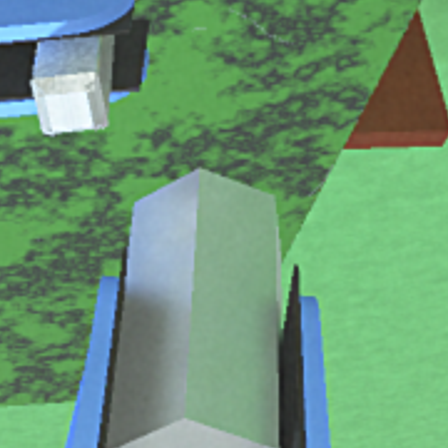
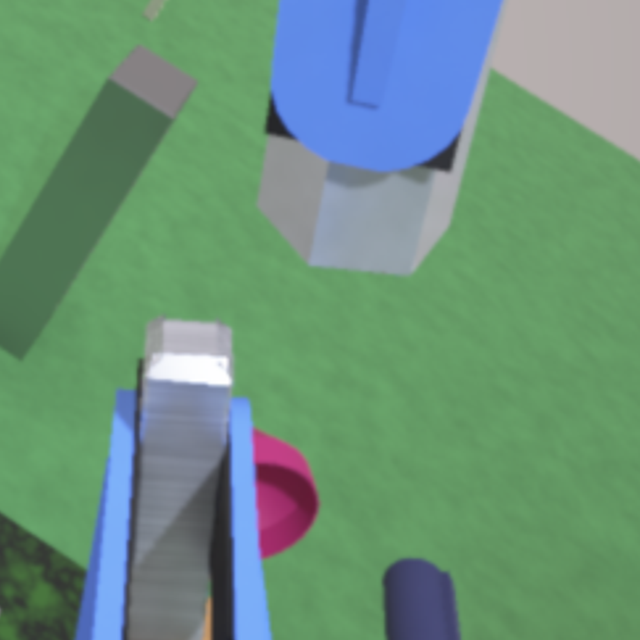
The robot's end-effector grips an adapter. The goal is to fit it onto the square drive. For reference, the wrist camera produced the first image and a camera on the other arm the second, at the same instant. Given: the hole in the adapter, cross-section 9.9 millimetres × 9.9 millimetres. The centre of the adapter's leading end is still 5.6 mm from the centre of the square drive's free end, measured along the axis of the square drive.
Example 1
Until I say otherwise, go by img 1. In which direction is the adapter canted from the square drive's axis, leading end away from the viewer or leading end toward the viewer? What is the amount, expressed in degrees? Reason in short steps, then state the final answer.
Leading end at (208,228)
30 mm back along its center line: (200,400)
If it were straight, that would be at (215,395)
The difference has a component of 6.9 px away from the viewer
At about 5.89 px/mm, that's 6.9 / 5.89 = 1.2 mm
Its rear end leans asin(1.2 / 30) = 2° that way, so its leading end points toward the viewer
=> Toward, 2°

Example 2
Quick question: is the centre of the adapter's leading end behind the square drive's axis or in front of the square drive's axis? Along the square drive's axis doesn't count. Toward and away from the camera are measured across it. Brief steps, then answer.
Img 1: leading end at (208,228), square drive at (69,111)
Img 2: leading end at (352,218), square drive at (190,338)
Let g be the gap along the axis, d the offset away from img 1's camera, and s the offset to the right in img 1
s ≈ 20.0 mm
In img 1 it looks 14.1 mm out along the axis: 0.58 g + 0.81 d - 0.08 s = 14.1
In img 2 it looks 15.8 mm out along the axis: 0.77 g - 0.08 d + 0.63 s = 15.8
Solving: g = 5.7 mm, d = 15.3 mm
=> Behind

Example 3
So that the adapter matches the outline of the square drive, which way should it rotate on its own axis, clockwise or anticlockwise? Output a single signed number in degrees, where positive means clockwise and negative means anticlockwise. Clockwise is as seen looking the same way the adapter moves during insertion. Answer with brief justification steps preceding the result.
Across its leading end, its midline runs from (139,231) to (278,225)
Matched to the square drive, that would run from (139,232) to (278,224)
So it's rolled about 1° clockwise
=> -1

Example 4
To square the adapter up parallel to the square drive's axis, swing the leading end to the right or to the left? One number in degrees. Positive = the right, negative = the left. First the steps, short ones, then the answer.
Leading end at (208,228)
30 mm back along its center line: (200,400)
If it were straight, that would be at (215,395)
The difference has a component of 14.5 px to the left
At about 8.32 px/mm, that's 14.5 / 8.32 = 1.7 mm
Its rear end leans asin(1.7 / 30) = 3° that way, so its leading end points to the right
=> -3

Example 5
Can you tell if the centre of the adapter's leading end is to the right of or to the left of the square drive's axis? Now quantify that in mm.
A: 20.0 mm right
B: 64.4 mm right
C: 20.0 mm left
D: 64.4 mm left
A
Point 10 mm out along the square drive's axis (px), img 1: (63,155)
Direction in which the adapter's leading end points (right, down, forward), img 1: [0.07, -0.52, 0.85]
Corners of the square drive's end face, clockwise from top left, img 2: (155,313), (225,318), (226,364), (153,359)
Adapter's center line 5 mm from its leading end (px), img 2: (359,184)
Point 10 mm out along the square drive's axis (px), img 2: (197,263)
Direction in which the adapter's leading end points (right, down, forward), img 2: [-0.07, 0.84, 0.53]
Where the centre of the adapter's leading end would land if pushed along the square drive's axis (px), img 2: (346,256)
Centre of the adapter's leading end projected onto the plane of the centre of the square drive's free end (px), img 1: (207,202)

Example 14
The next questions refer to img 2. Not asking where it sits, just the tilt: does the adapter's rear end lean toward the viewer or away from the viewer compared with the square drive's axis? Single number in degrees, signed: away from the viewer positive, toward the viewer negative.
-3

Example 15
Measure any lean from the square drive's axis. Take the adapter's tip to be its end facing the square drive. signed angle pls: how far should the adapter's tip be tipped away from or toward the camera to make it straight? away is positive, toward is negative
-3°
